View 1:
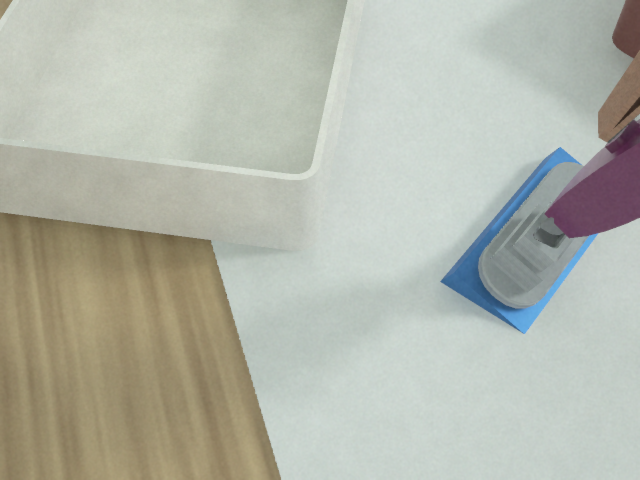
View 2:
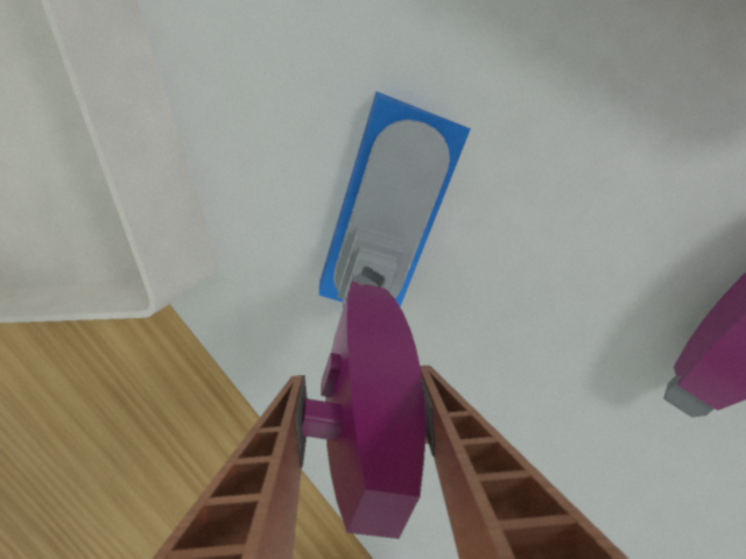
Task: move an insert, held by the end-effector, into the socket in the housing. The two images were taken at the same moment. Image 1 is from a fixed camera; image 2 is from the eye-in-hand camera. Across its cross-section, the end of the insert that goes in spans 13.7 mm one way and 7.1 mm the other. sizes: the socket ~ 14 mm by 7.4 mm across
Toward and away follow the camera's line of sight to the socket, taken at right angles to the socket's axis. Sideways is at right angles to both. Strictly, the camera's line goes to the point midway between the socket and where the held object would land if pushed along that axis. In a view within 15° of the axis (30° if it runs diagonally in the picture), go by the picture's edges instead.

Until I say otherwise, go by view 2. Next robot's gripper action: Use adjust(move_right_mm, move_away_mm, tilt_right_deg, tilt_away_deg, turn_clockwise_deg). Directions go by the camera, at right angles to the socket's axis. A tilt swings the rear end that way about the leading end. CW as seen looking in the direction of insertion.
adjust(2.1, 0.6, -7, -1, 1)
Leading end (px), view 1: (552, 221)
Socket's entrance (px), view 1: (553, 229)
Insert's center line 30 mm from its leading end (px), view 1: (616, 182)
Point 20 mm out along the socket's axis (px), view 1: (588, 199)
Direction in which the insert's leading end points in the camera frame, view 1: [-0.34, 0.35, 0.88]
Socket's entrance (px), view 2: (368, 288)
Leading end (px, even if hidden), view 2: (361, 289)
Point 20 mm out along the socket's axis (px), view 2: (364, 324)
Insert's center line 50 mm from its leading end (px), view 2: (372, 402)
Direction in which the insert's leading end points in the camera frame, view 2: [-0.07, -0.51, 0.85]
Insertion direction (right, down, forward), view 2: [0.04, -0.49, 0.87]
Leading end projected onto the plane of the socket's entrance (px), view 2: (362, 286)
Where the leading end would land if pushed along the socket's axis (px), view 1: (548, 224)
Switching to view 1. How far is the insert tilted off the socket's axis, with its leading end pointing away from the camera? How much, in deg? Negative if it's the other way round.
-1.3
